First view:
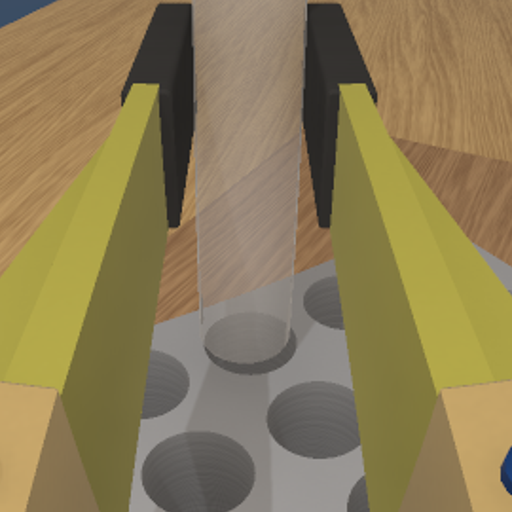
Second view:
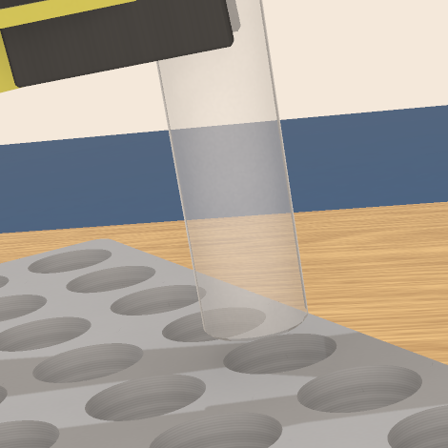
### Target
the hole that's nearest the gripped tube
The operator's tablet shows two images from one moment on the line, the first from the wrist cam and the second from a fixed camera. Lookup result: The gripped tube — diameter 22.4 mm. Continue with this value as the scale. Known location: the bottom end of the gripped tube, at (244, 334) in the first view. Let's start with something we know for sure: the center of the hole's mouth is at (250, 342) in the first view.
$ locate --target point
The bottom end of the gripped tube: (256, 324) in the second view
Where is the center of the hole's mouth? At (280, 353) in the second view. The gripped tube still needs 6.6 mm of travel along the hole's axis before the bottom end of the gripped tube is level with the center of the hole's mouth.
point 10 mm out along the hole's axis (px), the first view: (250, 314)
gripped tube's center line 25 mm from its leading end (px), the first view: (245, 258)
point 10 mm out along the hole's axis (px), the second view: (273, 308)
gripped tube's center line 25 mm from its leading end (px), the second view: (238, 210)
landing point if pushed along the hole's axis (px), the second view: (261, 353)
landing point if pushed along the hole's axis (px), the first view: (244, 352)

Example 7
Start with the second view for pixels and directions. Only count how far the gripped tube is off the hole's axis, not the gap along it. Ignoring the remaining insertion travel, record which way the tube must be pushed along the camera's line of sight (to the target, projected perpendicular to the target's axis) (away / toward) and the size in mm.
Toward, 1.7 mm

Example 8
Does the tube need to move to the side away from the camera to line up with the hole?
No

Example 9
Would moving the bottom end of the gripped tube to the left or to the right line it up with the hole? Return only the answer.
right

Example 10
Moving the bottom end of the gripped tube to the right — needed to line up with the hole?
yes

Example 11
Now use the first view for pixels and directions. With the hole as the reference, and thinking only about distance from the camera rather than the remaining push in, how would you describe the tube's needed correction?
Further from the camera
